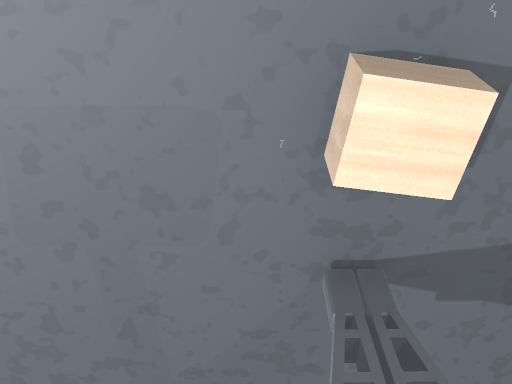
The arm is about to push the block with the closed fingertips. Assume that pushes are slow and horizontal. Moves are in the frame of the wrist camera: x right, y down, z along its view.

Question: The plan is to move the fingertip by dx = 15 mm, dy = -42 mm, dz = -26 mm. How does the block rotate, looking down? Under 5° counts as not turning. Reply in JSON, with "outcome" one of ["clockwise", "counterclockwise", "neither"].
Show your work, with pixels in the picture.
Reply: The push goes from [352, 277] to [430, 137].
In the picture, it goes mostly up.
The center of mass is at [401, 127]. Projected to the push's height, it's at [397, 120].
The push's line passes right of the center of mass.
Pushing up, right of the center of mass, turns it counterclockwise.
Answer: {"outcome": "counterclockwise"}

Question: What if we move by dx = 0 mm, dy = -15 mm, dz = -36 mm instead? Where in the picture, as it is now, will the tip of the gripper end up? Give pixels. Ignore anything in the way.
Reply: [383, 244]

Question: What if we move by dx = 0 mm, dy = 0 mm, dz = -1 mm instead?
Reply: [353, 278]
